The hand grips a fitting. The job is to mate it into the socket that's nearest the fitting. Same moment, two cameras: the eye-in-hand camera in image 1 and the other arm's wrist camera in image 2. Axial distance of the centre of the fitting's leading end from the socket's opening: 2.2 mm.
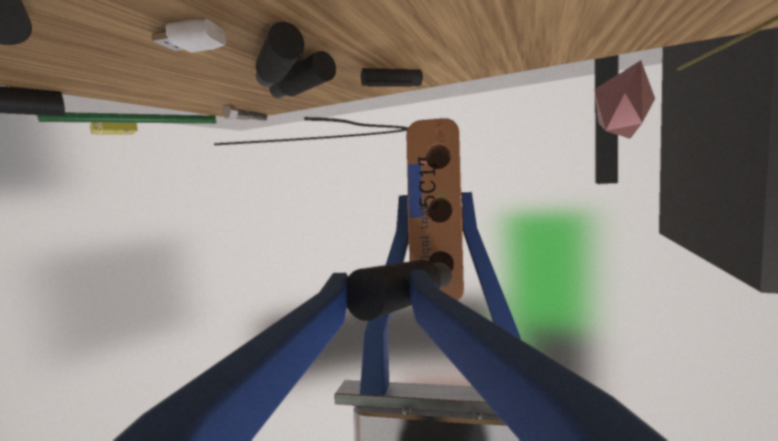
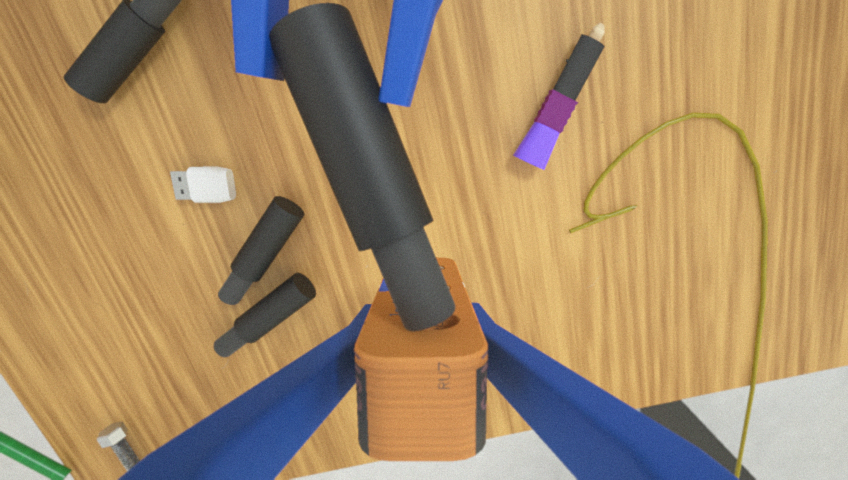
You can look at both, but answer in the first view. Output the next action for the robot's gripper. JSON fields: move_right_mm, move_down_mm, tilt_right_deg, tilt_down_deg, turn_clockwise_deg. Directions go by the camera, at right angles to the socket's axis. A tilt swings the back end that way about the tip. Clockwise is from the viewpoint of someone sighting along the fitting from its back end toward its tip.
{"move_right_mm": 0.2, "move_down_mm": -5.1, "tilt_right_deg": 21, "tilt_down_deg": 1, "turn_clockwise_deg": 0}
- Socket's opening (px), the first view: (440, 263)
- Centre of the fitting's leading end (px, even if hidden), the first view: (440, 274)
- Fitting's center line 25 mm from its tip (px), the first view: (416, 280)
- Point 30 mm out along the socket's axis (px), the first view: (439, 271)
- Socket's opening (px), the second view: (431, 319)
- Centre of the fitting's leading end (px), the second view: (430, 317)
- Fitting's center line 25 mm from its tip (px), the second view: (386, 210)
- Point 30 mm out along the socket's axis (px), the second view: (430, 187)
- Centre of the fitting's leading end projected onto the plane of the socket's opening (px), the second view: (430, 327)
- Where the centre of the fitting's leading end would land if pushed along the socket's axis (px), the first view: (440, 274)
